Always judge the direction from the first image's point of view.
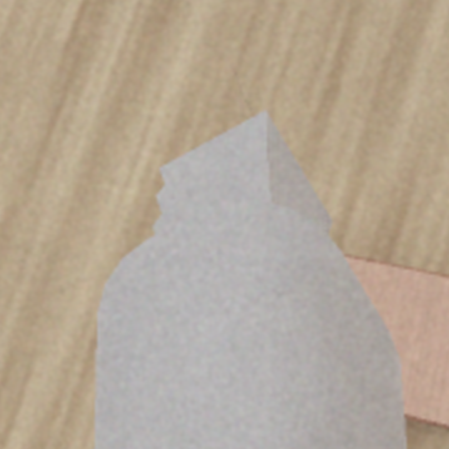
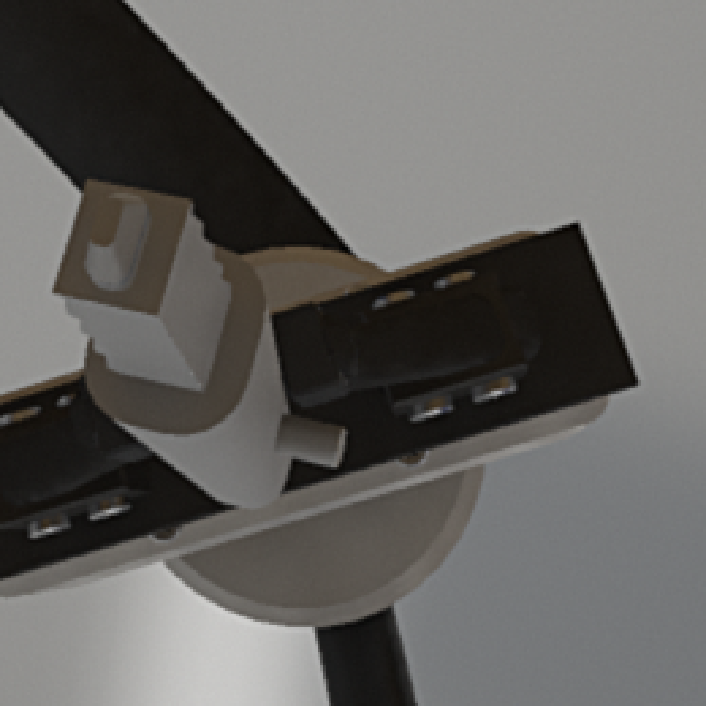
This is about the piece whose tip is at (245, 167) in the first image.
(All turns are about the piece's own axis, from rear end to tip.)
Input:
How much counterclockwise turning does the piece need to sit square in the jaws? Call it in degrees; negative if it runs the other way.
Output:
-30
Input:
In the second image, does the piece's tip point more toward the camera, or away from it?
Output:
Toward
